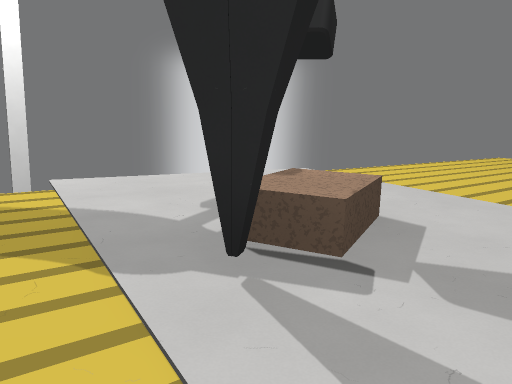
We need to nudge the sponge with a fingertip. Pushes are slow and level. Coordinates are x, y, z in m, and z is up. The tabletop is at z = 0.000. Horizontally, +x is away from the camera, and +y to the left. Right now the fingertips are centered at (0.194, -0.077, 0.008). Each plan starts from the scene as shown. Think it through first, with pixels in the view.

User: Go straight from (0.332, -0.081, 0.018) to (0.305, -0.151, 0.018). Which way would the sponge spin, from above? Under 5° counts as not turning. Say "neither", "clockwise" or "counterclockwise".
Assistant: Center of mass: (311, 202)
Path: (251, 176) to (360, 185)
Looking along the push, its line passes 0.046 m left of the center of mass.
Pushing on the left turns it clockwise.
Answer: clockwise

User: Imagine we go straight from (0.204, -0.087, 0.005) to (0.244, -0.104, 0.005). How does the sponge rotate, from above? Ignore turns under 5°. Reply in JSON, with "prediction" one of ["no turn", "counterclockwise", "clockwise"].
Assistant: Center of mass: (311, 202)
Path: (262, 253) to (295, 228)
The line of the push goes through the center of mass.
That leaves almost no lever to turn it.
Answer: {"prediction": "no turn"}

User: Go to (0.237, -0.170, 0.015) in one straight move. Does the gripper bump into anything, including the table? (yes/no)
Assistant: Path of the gripper's tip: (236, 253) to (434, 215)
Height above the table: 0.008 m to 0.015 m
After 0.043 m, a finger hits the sponge at (345, 199).
Answer: yes

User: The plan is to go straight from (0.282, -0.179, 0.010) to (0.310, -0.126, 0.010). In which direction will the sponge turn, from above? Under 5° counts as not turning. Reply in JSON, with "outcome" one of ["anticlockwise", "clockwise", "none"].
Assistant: Center of mass: (311, 202)
Path: (416, 205) to (319, 194)
Looking along the push, its line passes 0.041 m right of the center of mass.
Pushing on the right turns it counterclockwise.
Answer: {"outcome": "anticlockwise"}

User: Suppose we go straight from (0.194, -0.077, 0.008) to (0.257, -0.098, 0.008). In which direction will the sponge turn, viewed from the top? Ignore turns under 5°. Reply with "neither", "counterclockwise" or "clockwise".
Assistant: Center of mass: (311, 202)
Path: (236, 253) to (281, 216)
Looking along the push, its line passes 0.013 m left of the center of mass.
Pushing on the left turns it clockwise.
Answer: clockwise
